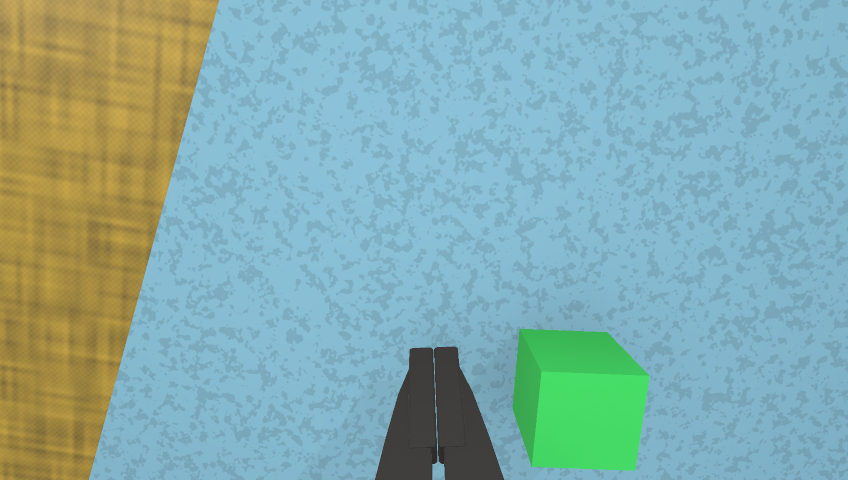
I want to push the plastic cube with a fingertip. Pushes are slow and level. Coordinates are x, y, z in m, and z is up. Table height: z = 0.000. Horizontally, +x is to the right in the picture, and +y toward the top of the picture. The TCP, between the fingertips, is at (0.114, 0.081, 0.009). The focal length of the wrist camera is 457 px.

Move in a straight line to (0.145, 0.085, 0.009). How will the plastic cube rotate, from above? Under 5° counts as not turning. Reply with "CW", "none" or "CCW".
CW

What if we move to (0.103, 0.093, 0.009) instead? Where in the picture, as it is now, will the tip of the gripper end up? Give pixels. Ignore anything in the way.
(394, 319)
